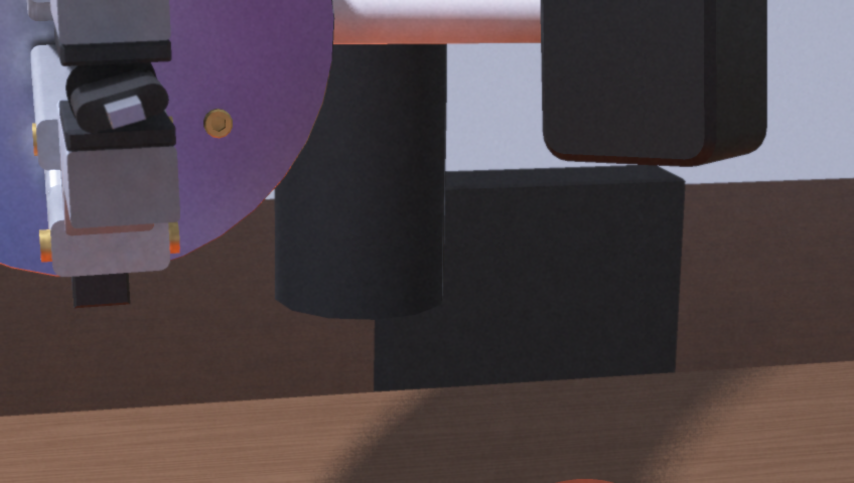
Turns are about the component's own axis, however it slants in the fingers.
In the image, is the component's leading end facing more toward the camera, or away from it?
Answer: Toward

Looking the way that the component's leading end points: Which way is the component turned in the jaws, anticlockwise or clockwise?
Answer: Clockwise

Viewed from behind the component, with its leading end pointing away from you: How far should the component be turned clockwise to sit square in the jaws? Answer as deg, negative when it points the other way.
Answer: -14
